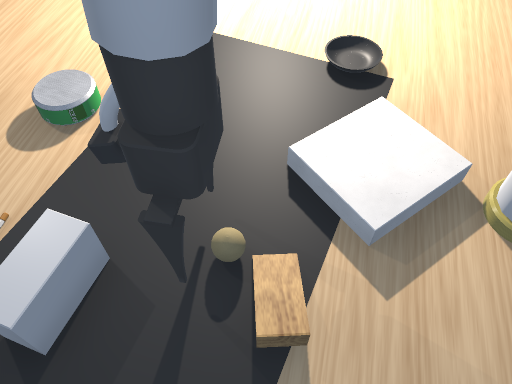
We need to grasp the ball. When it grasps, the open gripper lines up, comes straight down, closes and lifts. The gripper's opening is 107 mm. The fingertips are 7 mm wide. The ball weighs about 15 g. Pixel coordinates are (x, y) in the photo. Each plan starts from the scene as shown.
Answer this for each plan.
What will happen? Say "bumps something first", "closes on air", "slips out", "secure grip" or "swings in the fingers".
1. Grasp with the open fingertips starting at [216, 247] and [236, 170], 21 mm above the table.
bumps something first
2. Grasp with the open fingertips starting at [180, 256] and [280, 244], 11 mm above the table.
secure grip
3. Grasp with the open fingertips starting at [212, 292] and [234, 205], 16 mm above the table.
secure grip
